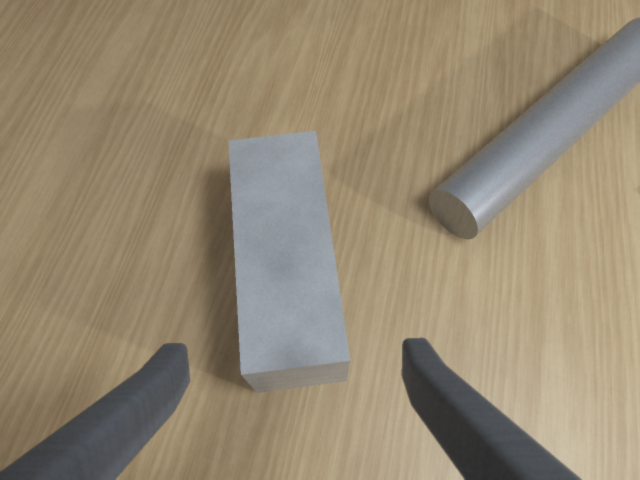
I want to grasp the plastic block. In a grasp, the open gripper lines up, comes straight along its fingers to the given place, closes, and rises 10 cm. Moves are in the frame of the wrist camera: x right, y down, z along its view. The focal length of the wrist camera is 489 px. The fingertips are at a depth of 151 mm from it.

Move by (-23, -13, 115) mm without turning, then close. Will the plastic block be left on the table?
Yes
